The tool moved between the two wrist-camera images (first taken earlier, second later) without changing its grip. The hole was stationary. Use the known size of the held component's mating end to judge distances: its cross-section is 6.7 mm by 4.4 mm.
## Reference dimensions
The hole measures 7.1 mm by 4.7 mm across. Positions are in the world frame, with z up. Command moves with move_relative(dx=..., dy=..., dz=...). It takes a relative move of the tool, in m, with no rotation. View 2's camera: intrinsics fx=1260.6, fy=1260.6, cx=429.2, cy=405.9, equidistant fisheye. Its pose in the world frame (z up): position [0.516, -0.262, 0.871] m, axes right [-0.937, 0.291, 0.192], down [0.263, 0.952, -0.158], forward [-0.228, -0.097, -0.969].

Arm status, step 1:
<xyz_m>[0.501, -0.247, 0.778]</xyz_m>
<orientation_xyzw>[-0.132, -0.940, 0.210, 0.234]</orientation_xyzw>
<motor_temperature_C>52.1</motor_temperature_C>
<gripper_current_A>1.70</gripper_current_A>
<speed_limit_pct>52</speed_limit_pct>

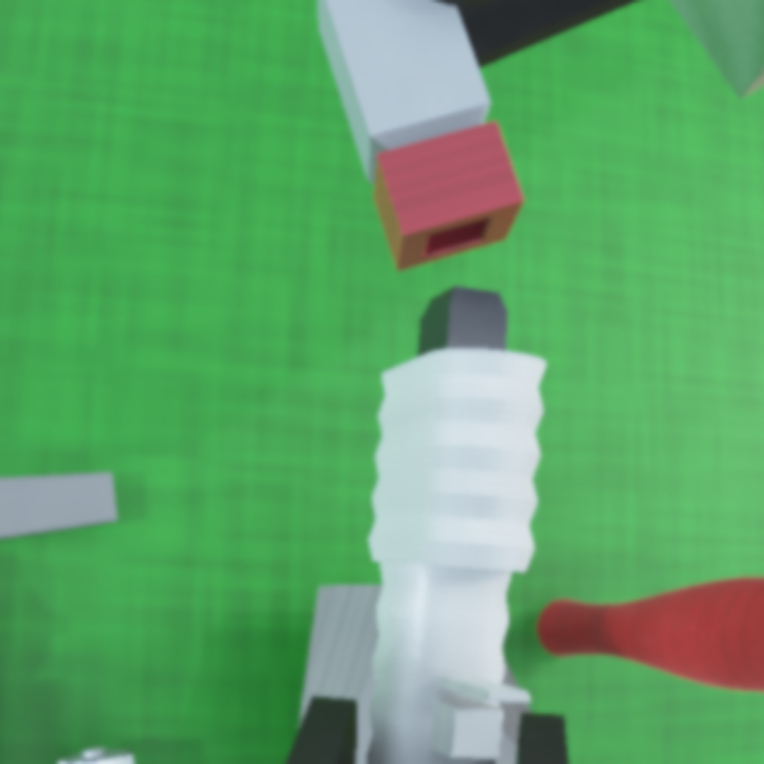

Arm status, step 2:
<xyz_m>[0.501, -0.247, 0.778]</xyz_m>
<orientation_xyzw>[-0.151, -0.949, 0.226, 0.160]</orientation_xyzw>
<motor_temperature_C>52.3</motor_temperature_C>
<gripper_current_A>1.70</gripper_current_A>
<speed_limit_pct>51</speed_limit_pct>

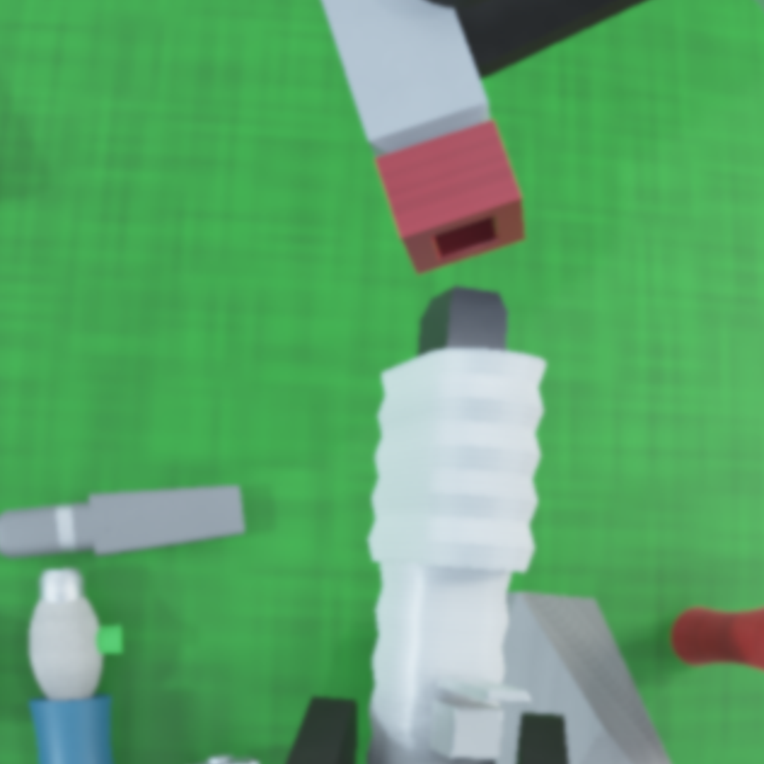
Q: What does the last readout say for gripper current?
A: 1.70 A
